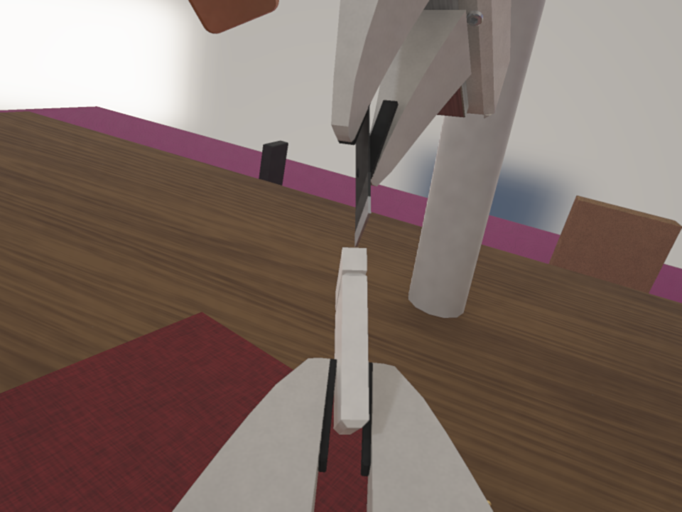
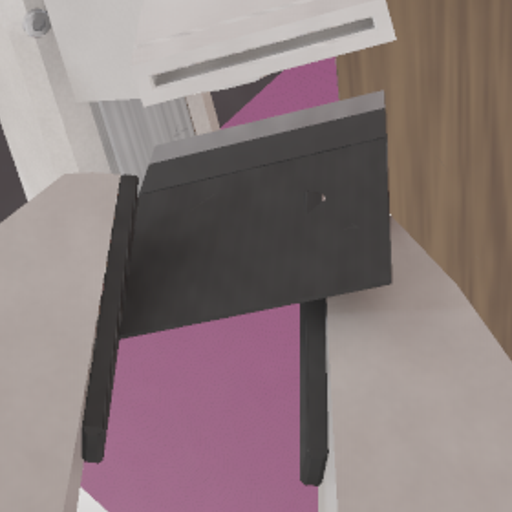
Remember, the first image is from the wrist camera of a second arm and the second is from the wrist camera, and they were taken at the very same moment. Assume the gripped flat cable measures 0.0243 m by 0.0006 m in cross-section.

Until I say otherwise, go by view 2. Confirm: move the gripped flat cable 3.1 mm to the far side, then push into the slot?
No. That move goes the wrong way. Tilt the gripped flat cable's rear end 6.3 deg right, pivoting on its leading end. Move the gripped flat cable 3.1 mm to the near side. Then push it straight in.

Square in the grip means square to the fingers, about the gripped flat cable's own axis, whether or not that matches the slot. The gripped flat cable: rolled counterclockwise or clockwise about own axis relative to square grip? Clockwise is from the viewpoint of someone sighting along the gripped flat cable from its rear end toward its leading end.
Counterclockwise
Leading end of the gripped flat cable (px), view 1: [362, 231]
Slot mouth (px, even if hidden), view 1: [349, 272]
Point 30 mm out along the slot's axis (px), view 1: [349, 165]
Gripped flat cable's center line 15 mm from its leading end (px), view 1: [362, 176]
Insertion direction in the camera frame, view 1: [-0.01, 0.92, -0.40]
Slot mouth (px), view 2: [262, 53]
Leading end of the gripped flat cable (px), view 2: [267, 121]
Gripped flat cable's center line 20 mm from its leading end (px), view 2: [250, 225]
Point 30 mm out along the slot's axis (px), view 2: [271, 184]
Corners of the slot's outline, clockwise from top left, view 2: [151, 77], [372, 17], [375, 28], [154, 88]
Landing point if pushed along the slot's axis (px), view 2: [264, 79]
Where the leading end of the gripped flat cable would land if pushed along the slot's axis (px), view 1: [362, 272]

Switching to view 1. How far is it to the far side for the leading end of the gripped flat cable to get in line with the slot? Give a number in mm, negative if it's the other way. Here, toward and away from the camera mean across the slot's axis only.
0.3

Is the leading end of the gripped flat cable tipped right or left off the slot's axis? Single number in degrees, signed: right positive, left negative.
-0.3
